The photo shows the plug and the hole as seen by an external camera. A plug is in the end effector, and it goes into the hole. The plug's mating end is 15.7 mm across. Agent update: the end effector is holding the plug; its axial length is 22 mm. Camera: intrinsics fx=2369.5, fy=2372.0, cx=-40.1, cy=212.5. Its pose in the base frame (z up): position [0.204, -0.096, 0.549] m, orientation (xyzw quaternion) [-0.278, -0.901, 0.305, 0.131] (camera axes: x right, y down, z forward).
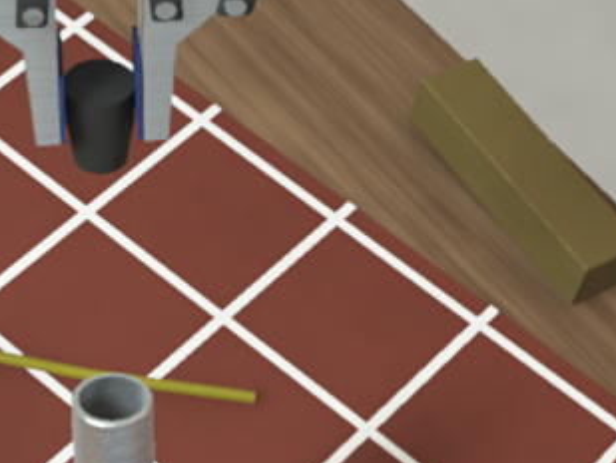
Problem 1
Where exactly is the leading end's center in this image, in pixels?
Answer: x=100, y=156

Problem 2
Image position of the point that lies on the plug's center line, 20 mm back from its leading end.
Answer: x=99, y=90

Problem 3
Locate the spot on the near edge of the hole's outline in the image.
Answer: x=112, y=420

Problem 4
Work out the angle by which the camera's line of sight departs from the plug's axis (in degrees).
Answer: 48.2°

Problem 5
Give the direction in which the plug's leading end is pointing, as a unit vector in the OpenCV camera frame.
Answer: [0.05, 0.73, 0.68]

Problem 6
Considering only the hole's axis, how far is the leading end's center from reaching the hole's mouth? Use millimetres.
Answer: 63.7 mm

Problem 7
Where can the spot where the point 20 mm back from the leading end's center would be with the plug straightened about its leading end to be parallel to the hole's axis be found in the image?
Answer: x=98, y=83

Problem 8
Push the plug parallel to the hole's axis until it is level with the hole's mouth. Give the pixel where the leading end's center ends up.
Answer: x=106, y=366

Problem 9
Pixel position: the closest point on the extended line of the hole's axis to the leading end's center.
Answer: x=106, y=185

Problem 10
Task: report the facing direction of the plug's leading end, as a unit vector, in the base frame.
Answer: [-0.01, 0.19, -0.98]

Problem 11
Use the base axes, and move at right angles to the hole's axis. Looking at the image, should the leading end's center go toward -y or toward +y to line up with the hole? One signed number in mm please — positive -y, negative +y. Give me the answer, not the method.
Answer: -9.7

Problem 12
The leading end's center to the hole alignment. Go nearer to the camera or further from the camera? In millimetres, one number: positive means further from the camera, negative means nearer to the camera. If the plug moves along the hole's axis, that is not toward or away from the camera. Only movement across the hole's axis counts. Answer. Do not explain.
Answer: -12.0

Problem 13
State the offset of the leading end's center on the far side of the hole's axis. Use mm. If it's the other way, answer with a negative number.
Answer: 12.0

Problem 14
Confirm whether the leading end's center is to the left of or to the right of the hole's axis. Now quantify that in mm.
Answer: Left, 1.1 mm

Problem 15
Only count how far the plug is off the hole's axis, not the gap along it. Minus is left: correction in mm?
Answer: 1.1 mm

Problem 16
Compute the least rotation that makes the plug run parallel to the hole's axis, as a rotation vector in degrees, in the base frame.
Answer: [6, -4, -1]

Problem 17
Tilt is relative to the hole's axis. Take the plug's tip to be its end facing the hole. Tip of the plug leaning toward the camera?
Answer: No

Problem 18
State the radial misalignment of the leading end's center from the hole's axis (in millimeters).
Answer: 12.1 mm
